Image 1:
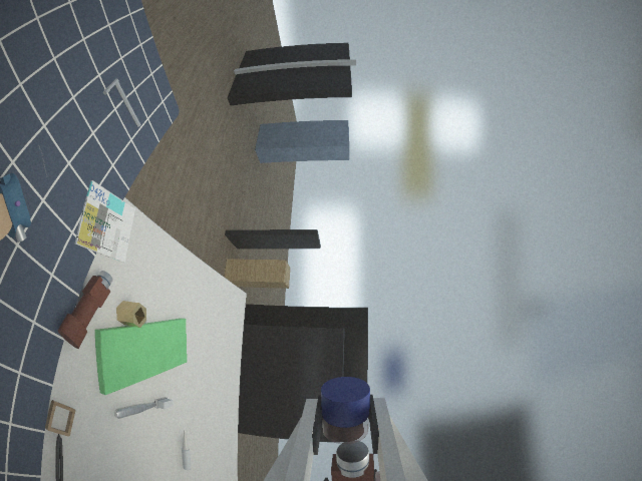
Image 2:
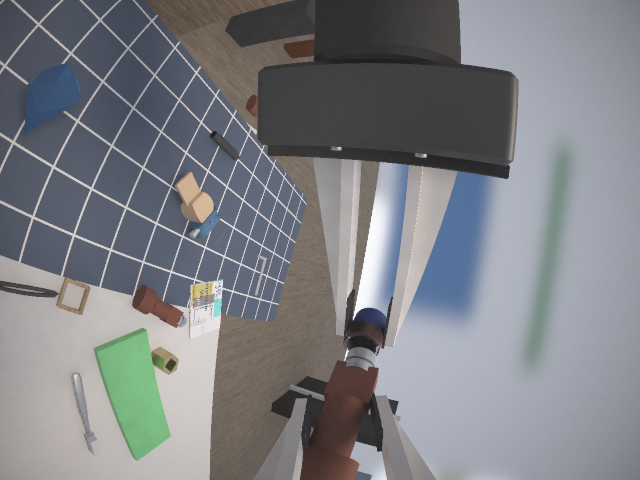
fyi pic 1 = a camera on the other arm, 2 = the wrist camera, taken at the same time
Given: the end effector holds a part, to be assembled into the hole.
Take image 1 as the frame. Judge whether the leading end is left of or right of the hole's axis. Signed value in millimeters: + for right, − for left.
3
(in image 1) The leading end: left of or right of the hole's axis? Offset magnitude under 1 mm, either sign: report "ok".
right
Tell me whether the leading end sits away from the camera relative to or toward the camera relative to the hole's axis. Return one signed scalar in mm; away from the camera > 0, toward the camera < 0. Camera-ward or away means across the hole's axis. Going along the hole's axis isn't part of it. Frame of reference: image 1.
-4
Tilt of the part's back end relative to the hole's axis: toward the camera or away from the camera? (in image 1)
away
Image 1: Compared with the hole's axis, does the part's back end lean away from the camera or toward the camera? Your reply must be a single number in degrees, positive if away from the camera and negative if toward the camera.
6
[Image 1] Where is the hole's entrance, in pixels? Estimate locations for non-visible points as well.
[345, 430]
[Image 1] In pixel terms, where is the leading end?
[352, 451]
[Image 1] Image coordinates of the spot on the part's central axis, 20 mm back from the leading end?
[353, 473]
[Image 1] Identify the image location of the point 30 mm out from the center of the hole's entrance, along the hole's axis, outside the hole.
[345, 470]
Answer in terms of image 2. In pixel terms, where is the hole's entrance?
[361, 347]
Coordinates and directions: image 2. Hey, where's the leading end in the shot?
[362, 356]
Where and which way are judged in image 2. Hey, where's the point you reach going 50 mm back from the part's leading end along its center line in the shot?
[331, 444]
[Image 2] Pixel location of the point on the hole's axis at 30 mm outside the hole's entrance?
[344, 387]
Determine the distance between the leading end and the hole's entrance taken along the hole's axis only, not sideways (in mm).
11 mm
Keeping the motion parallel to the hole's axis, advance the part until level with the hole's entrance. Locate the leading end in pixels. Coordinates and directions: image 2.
[367, 343]
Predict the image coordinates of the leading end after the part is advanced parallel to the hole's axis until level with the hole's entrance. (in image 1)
[353, 435]
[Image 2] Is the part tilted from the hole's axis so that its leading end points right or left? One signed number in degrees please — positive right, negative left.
-3
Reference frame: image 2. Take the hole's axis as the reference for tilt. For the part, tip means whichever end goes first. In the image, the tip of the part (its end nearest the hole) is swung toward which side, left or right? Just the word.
left
